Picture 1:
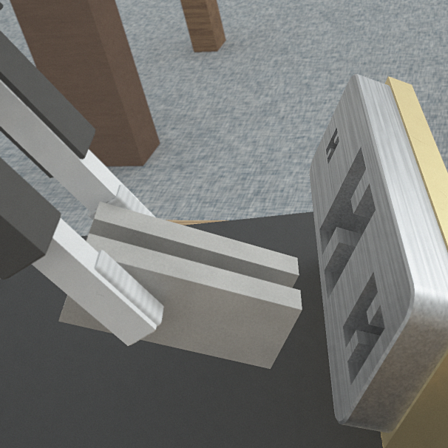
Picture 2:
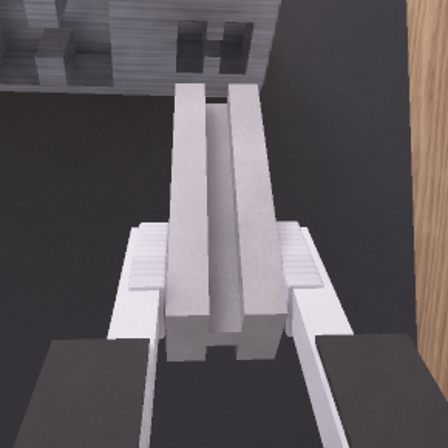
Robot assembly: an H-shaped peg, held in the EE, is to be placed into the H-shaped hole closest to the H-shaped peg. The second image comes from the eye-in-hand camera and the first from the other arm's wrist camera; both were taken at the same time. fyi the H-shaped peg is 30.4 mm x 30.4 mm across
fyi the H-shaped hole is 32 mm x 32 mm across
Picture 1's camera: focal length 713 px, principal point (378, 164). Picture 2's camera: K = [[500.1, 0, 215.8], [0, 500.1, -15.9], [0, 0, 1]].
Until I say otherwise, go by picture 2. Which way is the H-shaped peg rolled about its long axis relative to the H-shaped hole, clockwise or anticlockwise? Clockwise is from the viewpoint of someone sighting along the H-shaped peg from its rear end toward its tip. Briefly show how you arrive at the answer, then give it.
Across its tip, its midline runs from (175, 110) to (253, 111)
Matched to the H-shaped hole, that would run from (175, 109) to (253, 111)
So it's rolled about 2° anticlockwise
=> Anticlockwise
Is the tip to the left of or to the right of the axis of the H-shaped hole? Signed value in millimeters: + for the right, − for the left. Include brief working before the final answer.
Tip at (214, 110), H-shaped hole at (213, 48)
Gap along the axis ≈ 32.4 mm
Pushed straight in, it lands at (212, 51)
Its miss has a component of 0.9 px to the left
Scale that way ≈ 2.28 px/mm
Offset = 0.9 / 2.28 = 0.4 mm
=> -0.4
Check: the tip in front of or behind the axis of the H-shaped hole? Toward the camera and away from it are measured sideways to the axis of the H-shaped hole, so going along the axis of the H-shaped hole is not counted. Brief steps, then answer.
Picture 2: tip at (214, 110), H-shaped hole at (213, 48)
Picture 1: tip at (284, 312), H-shaped hole at (362, 327)
Let g be the gap along the axis, d the offset away from picture 2's camera, and s the offset to the right in picture 2
s ≈ -0.4 mm
In picture 2 it looks 24.0 mm out along the axis: 0.71 g + 0.71 d = 24.0
In picture 1 it looks 1.1 mm across the axis (down is positive): 0.82 d + 0.58 s = 1.1
Solving: g = 32.2 mm, d = 1.6 mm
=> Behind
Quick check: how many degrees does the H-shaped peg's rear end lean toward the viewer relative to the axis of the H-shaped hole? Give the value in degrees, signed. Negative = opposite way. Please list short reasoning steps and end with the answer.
If it were straight, the H-shaped peg would be seen about 52° from end-on
It's seen about 50° from end-on
Its rear end leans 52 - 50 = 2° toward the viewer, so its tip points away from the viewer
=> 2
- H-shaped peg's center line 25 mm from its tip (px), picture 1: (221, 296)
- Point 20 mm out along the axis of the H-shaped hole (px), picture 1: (315, 316)
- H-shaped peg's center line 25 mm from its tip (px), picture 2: (217, 167)
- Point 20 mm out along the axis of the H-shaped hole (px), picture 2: (214, 83)
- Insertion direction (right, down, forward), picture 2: [-0.03, -0.61, 0.79]
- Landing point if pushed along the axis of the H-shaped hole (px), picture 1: (360, 329)
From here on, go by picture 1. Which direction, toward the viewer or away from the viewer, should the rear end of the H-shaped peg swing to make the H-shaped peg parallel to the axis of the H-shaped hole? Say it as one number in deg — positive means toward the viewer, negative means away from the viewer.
-1
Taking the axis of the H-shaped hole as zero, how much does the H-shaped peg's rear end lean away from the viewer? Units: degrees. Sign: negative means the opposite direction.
-1
